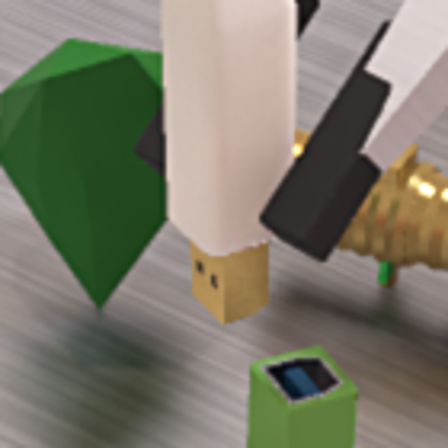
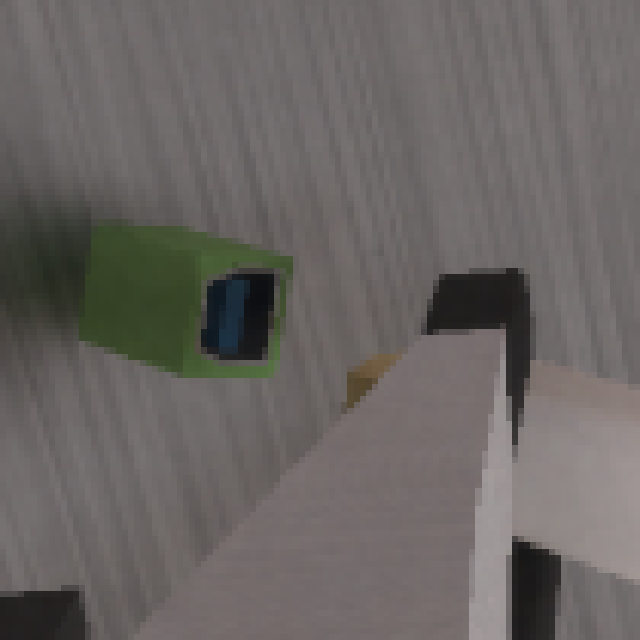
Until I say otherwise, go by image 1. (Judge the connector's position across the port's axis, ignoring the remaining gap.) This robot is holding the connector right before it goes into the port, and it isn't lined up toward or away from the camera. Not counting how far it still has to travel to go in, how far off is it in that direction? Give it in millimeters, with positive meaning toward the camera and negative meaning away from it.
-0.9 mm
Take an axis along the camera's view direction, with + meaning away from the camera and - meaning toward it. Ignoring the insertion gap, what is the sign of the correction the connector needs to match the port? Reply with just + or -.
-
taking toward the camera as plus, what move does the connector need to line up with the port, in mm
+0.9 mm
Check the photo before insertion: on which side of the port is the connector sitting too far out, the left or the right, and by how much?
The left, 9.6 mm
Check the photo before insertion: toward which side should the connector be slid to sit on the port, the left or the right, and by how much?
The right, 9.6 mm
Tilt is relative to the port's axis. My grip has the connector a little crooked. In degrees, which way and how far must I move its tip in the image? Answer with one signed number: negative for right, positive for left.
2°
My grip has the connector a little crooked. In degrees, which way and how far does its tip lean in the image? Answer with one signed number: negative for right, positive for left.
-2°
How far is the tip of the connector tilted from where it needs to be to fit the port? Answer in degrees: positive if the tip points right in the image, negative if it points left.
+2°
